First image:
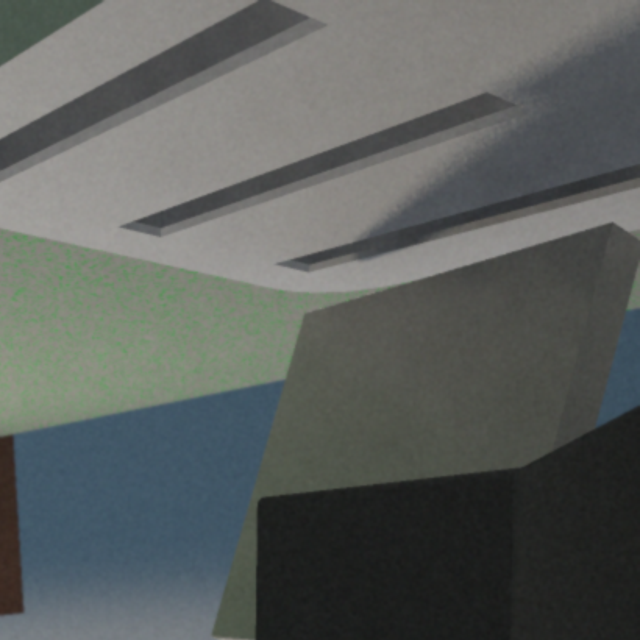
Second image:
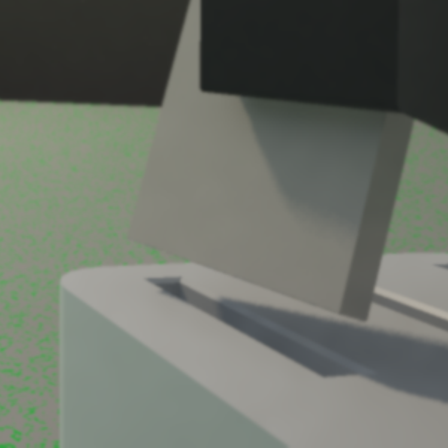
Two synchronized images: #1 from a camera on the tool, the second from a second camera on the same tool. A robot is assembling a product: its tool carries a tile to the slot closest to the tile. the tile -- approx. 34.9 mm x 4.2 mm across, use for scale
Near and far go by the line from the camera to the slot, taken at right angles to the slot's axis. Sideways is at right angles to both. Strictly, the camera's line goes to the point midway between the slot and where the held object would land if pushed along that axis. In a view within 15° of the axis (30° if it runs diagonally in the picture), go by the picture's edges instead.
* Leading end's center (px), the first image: [449, 281]
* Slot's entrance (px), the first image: [450, 226]
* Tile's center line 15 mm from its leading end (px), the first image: [411, 419]
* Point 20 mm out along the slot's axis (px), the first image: [442, 426]
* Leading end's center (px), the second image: [228, 274]
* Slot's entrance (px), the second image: [239, 317]
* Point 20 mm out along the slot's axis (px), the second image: [239, 155]
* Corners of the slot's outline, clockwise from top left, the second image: [148, 279], [180, 277], [367, 371], [324, 374]
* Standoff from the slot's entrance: 5 mm
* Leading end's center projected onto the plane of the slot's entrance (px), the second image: [228, 316]
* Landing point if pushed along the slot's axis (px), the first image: [452, 229]

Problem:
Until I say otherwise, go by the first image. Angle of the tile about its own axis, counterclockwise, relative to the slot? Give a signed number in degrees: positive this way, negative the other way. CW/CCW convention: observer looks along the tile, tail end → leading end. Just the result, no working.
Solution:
10

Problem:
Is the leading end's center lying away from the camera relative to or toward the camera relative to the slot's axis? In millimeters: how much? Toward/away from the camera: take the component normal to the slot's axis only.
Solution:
Away, 1 mm

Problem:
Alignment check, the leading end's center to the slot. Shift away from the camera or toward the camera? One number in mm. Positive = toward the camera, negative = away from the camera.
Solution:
1

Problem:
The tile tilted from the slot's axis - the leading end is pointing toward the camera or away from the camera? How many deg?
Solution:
Away, 14°

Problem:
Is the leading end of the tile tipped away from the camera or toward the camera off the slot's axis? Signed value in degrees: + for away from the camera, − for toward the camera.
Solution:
14

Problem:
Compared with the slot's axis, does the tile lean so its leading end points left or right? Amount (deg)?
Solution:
Right, 11°

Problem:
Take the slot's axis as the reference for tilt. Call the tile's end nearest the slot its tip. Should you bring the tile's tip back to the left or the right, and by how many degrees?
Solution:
The left, 11°

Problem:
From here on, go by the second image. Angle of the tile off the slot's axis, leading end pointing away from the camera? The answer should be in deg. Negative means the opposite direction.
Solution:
-12

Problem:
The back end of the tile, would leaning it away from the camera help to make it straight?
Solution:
No

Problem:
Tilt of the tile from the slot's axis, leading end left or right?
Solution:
Left

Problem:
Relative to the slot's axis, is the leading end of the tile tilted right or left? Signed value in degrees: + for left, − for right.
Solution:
13
